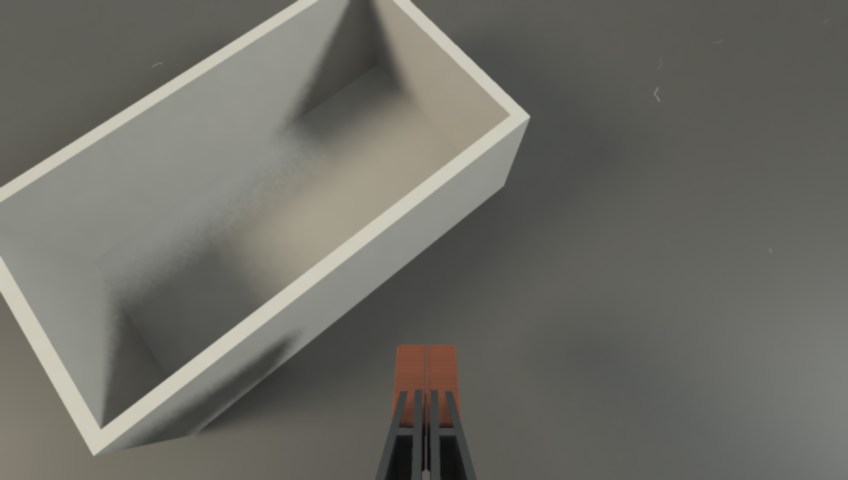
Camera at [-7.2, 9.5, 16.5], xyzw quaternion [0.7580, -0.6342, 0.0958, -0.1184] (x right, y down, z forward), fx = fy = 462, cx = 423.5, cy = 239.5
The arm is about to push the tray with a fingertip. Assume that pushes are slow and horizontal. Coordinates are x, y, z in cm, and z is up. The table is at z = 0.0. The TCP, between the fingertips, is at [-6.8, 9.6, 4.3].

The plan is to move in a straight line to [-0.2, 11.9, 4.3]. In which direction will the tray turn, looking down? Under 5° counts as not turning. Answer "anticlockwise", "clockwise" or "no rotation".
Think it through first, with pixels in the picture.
The push goes from [426, 367] to [388, 128].
In the picture, it goes mostly up.
The center of mass is at [284, 204]. Projected to the push's height, it's at [260, 173].
The push's line passes right of the center of mass.
Pushing up, right of the center of mass, turns it counterclockwise.
Answer: anticlockwise

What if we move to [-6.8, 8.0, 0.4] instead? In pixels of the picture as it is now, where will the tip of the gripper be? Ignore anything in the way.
[471, 380]

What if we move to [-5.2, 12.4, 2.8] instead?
[343, 295]

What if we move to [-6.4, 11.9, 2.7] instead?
[351, 340]

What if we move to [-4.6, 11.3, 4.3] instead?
[377, 274]

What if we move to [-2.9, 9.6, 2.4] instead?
[448, 243]

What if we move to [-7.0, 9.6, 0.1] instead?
[422, 377]

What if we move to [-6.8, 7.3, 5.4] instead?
[521, 383]
